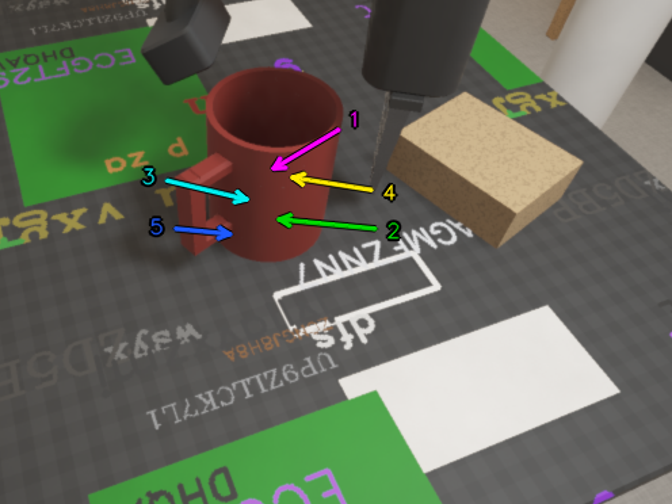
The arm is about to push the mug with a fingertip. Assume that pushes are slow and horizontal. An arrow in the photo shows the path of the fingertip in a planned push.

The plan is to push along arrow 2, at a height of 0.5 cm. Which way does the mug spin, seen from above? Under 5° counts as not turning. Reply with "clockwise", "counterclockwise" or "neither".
neither
